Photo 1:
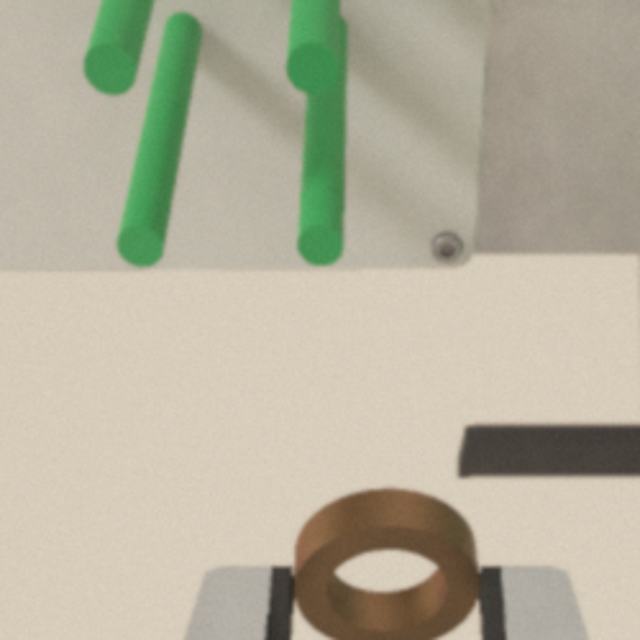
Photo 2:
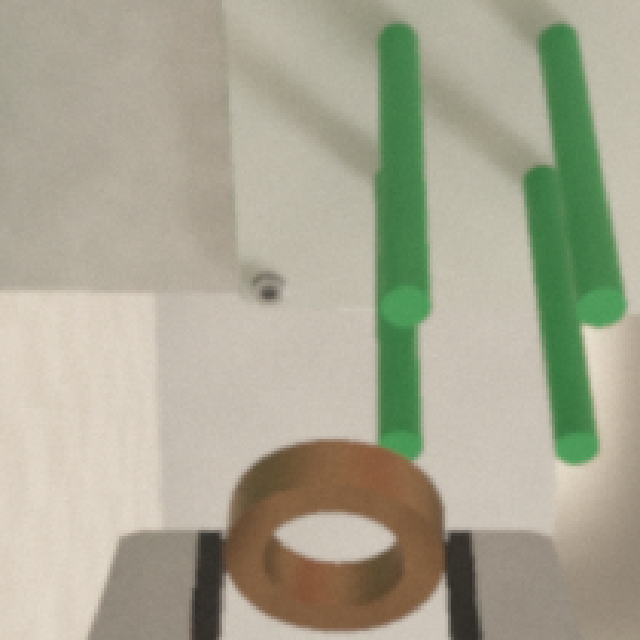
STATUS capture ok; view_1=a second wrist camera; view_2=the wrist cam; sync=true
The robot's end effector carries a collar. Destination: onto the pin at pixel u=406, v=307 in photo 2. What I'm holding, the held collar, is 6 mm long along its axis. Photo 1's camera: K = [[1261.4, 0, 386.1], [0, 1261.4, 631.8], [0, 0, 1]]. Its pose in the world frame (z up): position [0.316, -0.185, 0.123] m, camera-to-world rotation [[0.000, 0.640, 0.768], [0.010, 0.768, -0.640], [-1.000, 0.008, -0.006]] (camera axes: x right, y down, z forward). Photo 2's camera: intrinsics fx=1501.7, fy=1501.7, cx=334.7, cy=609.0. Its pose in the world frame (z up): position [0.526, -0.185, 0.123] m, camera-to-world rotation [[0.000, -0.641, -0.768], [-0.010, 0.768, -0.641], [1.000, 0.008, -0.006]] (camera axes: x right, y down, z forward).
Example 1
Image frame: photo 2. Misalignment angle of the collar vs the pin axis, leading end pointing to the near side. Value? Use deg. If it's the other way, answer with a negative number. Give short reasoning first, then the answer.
Leading end at (336, 515)
10 mm back along its center line: (332, 594)
If it were straight, that would be at (335, 594)
The difference has a component of 0.1 px to the near side
At about 7.08 px/mm, that's 0.1 / 7.08 = 0.0 mm
Its back end leans asin(0.0 / 10) = 0° that way
Answer: 0

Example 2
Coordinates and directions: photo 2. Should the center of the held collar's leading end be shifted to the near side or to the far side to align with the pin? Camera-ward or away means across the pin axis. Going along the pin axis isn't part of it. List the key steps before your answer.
Photo 2: leading end at (336, 515), pin at (406, 307)
Photo 1: leading end at (385, 552), pin at (320, 246)
Let g be the gap along the axis, d the offset away from photo 2's camera, and s the offset to the right in photo 2
s ≈ -7.7 mm
In photo 2 it looks 19.3 mm out along the axis: 0.63 g + 0.78 d + 0.03 s = 19.3
In photo 1 it looks 32.9 mm out along the axis: 0.55 g - 0.83 d + 0.09 s = 32.9
Solving: g = 44.6 mm, d = -10.9 mm
Answer: Far side
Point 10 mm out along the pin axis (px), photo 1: (318, 292)
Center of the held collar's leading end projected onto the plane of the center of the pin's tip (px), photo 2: (340, 232)
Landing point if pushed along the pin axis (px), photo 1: (382, 314)

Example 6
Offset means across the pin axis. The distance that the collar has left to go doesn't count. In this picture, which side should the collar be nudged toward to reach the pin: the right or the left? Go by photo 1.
It should be nudged toward the left.

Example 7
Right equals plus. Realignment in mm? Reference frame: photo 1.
-8.3 mm

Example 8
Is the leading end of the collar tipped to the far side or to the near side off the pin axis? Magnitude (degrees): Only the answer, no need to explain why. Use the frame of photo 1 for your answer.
0 degrees

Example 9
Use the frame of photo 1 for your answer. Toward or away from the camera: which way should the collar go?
Toward the camera
